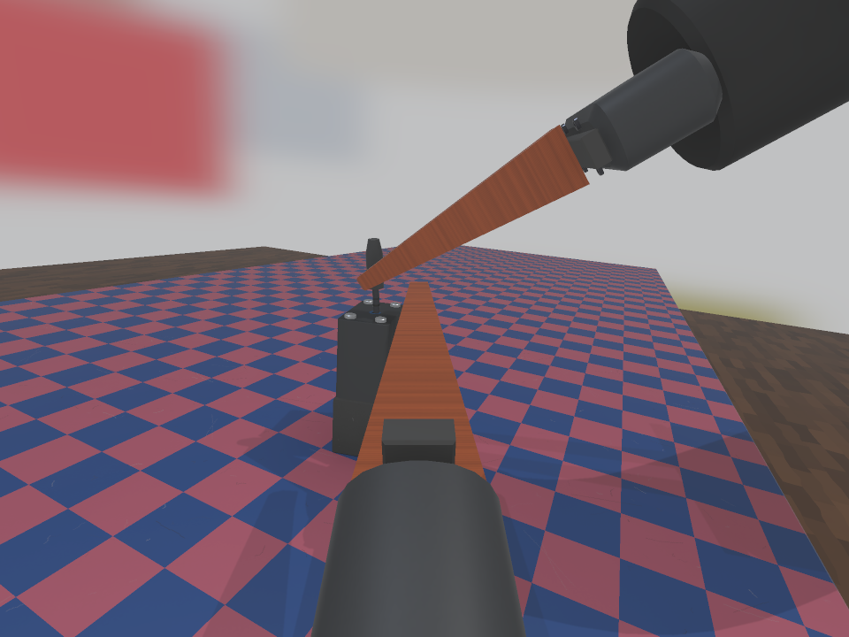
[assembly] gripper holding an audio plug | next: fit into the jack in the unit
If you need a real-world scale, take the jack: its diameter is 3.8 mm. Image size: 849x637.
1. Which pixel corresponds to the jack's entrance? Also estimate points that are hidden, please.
(375, 312)

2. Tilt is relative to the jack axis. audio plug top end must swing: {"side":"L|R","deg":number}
{"side":"R","deg":5}

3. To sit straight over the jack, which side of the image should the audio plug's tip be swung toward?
Left

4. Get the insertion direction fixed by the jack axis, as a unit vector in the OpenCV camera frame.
[-0.08, 0.96, 0.27]

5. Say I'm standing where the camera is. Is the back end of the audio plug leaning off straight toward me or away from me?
Toward

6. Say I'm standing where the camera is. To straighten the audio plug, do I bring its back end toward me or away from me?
Away

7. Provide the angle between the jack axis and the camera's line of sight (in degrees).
75°

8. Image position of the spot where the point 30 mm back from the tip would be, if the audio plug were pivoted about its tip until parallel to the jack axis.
(379, 255)

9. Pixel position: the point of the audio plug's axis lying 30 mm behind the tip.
(374, 256)

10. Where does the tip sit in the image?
(376, 312)

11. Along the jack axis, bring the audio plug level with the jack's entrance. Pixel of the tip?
(376, 317)

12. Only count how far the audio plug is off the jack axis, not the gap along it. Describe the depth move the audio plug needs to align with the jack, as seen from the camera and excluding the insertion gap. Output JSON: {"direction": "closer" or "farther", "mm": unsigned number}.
{"direction": "farther", "mm": 8.9}

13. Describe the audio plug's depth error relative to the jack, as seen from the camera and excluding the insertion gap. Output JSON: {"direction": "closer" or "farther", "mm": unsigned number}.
{"direction": "closer", "mm": 8.9}

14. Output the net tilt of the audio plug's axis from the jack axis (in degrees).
7°

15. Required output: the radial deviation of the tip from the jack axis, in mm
8.9 mm
